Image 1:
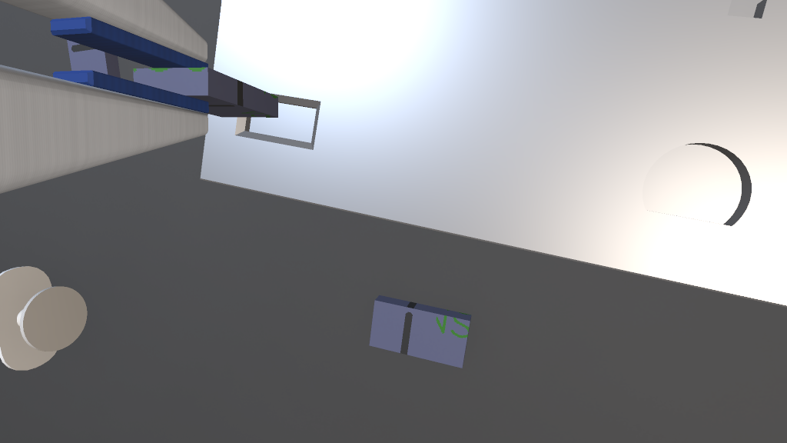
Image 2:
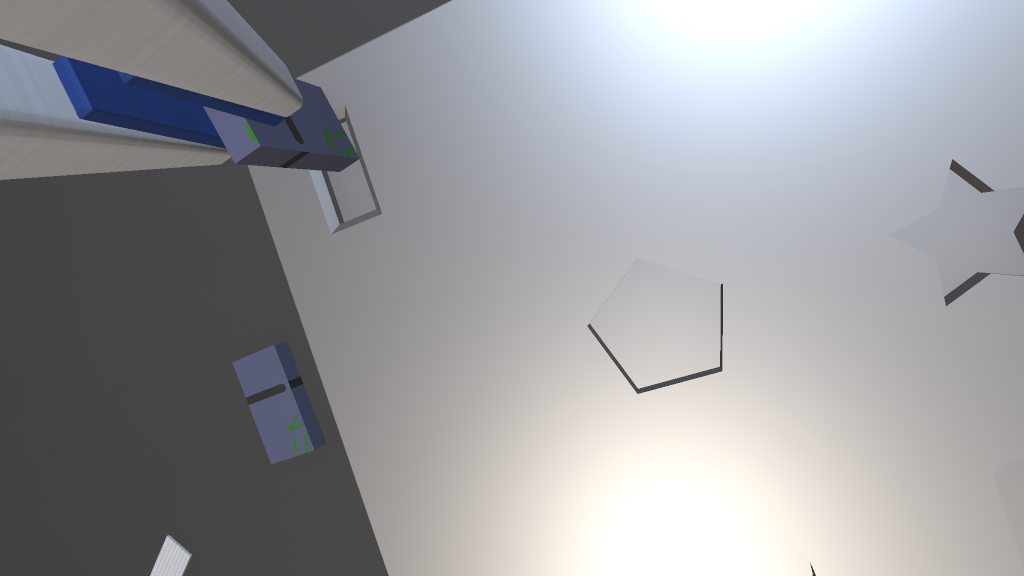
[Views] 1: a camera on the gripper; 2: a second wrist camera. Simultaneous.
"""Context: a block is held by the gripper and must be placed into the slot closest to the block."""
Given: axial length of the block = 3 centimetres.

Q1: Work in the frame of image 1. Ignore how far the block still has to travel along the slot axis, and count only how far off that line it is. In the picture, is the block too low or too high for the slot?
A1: It's too high in the picture.
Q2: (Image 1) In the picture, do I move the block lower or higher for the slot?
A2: Move it lower in the picture.
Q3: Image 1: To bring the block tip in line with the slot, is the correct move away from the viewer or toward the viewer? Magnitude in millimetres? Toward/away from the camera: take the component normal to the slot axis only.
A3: 8 mm toward
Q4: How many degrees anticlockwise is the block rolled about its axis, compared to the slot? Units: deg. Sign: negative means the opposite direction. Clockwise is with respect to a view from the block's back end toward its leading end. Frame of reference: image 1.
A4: 8.8
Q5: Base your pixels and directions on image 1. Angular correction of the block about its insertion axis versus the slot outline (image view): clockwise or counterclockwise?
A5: clockwise
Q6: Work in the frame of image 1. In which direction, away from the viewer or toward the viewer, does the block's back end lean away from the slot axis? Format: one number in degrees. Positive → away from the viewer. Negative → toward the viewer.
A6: -4.3
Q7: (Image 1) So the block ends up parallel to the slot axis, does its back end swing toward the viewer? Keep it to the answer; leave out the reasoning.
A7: no
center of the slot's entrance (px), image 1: (276, 118)
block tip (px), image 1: (249, 107)
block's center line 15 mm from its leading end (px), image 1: (215, 96)
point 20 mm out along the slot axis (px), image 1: (228, 105)
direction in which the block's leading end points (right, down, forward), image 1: [0.18, -0.10, 0.98]
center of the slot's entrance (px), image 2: (337, 170)
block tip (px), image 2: (330, 130)
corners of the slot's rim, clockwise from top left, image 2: (303, 132), (340, 115), (372, 208), (335, 224)
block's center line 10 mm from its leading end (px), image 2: (300, 123)
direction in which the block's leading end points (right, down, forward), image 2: [0.22, -0.16, 0.96]
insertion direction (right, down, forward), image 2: [0.25, -0.09, 0.96]
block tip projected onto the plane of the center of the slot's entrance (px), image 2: (332, 130)
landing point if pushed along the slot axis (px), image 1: (251, 107)
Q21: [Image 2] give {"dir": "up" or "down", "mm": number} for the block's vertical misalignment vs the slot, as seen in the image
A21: {"dir": "up", "mm": 7}
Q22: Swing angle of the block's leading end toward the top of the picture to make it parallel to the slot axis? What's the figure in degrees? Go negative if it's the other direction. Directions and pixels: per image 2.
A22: -3.4
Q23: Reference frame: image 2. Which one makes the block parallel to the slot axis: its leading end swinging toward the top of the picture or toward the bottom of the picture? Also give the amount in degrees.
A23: 3.4 degrees down
